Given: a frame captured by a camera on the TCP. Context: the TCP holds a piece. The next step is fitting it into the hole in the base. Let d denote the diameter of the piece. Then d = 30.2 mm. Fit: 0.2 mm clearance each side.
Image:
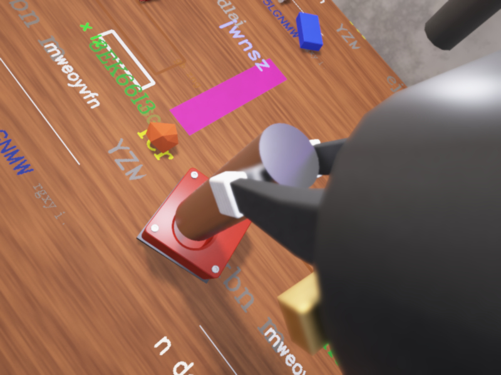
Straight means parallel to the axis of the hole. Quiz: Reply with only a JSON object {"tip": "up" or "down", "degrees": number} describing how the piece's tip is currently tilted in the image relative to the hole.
{"tip": "down", "degrees": 4}

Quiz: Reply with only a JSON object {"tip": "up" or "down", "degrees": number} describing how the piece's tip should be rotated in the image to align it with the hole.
{"tip": "up", "degrees": 4}

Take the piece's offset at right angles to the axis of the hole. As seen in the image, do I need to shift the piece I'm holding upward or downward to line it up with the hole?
downward

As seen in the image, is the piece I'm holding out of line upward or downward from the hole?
upward

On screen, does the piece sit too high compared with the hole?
Yes

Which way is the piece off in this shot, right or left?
It's off to the left.

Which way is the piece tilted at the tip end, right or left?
Left

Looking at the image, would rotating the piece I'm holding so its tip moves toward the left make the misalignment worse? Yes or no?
Yes
